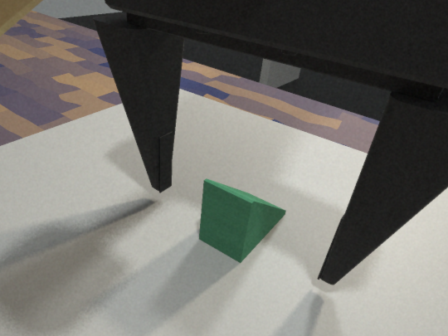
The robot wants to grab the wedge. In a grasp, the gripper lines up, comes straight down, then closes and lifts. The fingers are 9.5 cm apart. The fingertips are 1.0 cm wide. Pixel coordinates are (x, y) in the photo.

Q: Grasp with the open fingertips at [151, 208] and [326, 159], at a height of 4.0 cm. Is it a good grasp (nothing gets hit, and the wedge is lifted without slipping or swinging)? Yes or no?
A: No
